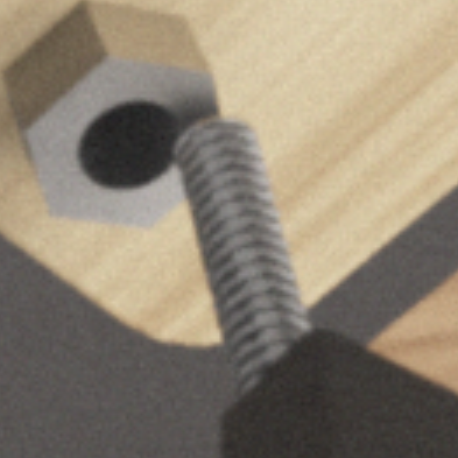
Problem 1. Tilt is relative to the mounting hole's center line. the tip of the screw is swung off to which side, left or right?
right
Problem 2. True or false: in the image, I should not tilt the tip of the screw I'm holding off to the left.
False
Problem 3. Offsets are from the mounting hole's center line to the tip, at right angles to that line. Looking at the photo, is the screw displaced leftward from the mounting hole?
No
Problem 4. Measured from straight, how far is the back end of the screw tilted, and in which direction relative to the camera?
8°, away from the camera
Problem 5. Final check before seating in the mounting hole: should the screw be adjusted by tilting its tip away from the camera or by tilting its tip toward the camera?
It should be adjusted by tilting its tip 8° away from the camera.
